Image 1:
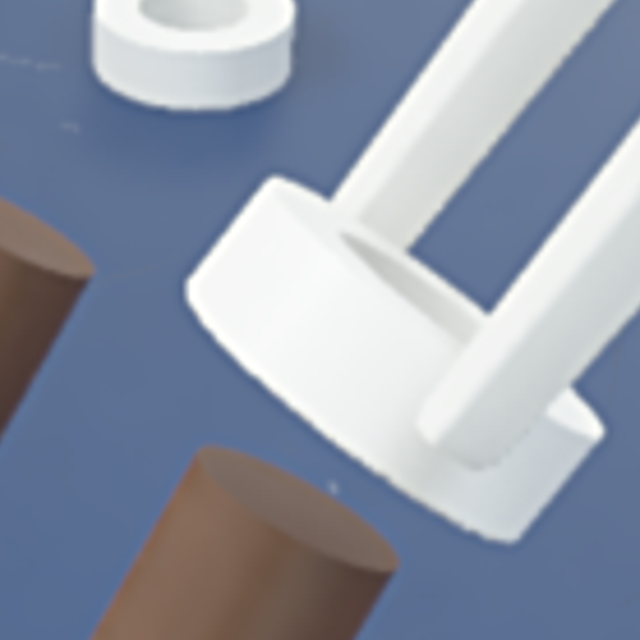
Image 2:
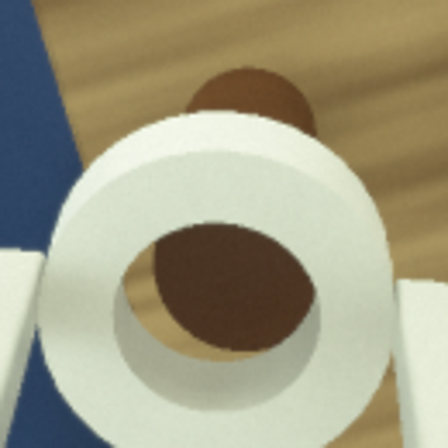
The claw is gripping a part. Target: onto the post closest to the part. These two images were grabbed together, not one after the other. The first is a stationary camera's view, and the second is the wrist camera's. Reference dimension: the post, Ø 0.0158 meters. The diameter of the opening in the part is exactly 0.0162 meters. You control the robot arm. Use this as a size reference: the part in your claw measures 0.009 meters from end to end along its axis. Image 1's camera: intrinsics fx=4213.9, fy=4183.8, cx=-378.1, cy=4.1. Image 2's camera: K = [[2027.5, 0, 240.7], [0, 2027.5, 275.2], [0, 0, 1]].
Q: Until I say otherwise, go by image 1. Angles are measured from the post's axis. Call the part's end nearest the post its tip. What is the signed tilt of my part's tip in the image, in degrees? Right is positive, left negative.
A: -8°

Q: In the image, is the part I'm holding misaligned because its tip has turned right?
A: No

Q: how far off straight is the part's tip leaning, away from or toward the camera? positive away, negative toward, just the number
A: -4°

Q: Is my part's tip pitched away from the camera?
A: No.

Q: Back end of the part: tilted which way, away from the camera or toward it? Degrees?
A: Away from the camera, 4°

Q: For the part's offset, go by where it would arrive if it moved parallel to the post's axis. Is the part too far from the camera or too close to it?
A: Too close to the camera, by 2.3 mm.

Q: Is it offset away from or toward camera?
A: Toward
